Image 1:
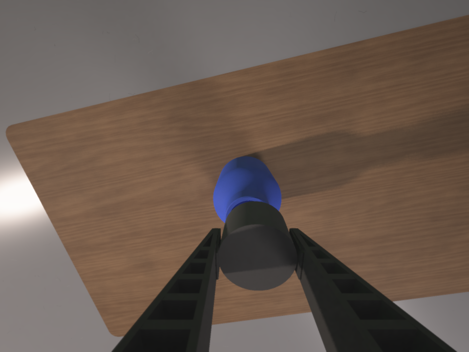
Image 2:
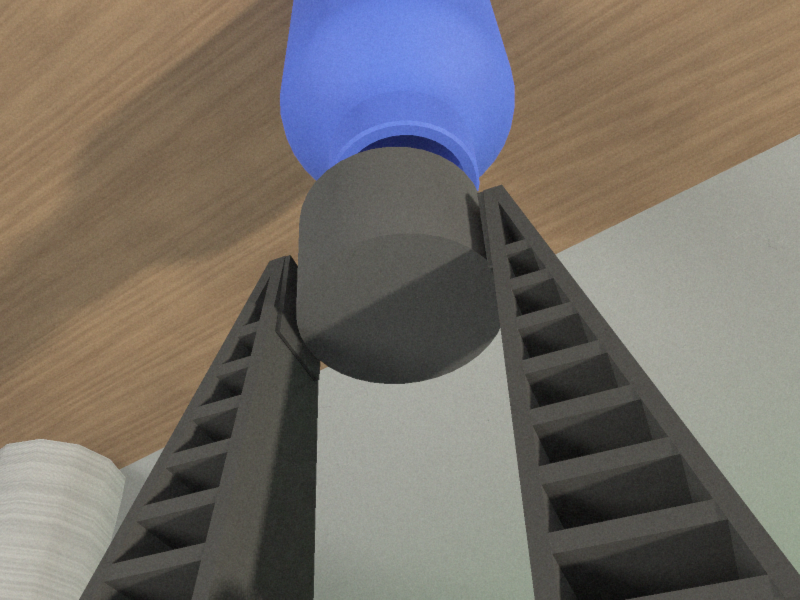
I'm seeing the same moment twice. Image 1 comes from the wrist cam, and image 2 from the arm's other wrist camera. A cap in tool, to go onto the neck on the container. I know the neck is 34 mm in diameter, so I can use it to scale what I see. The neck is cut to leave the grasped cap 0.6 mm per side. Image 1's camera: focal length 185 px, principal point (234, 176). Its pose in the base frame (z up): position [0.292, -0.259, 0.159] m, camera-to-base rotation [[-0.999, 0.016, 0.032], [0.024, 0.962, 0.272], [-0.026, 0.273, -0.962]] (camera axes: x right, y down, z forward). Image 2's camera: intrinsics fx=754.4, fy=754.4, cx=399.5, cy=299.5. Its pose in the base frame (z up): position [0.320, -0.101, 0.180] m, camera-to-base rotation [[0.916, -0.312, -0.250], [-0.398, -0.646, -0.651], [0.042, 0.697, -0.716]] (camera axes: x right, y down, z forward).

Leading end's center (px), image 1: (254, 229)
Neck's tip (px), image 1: (249, 218)
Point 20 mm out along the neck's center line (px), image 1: (250, 235)
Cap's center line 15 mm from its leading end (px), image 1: (255, 243)
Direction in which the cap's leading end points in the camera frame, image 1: [0.06, -0.27, 0.96]
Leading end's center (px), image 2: (392, 225)
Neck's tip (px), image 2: (404, 188)
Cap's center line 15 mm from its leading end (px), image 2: (397, 272)
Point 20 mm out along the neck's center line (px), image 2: (408, 246)
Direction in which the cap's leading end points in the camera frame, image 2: [-0.08, -0.69, 0.72]
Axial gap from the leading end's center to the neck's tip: 12.2 mm
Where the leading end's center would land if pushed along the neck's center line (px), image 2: (390, 191)
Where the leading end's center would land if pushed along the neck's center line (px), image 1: (253, 219)

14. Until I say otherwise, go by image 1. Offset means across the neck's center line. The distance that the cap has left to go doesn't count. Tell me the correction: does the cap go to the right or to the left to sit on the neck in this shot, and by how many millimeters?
To the left, 3.0 millimeters

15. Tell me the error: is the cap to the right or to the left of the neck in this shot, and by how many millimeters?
To the right, 3.0 millimeters

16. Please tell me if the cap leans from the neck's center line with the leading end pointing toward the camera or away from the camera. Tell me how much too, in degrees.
0°

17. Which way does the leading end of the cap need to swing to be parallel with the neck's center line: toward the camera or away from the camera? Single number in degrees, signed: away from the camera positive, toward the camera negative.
0

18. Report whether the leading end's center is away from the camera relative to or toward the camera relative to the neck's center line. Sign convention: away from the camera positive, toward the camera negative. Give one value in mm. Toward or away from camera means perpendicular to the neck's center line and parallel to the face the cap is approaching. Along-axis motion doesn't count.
1.0

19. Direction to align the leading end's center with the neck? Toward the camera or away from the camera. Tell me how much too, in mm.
1.0 mm toward

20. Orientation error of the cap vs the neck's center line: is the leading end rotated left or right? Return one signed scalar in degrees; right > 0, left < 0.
2

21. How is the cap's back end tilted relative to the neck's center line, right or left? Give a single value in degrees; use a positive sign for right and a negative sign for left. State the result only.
-2

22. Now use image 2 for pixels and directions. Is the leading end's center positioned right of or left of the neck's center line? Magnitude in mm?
3.1 mm left

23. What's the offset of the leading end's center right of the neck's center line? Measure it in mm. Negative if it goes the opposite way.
-3.1

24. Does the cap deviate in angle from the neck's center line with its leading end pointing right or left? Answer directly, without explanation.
Left
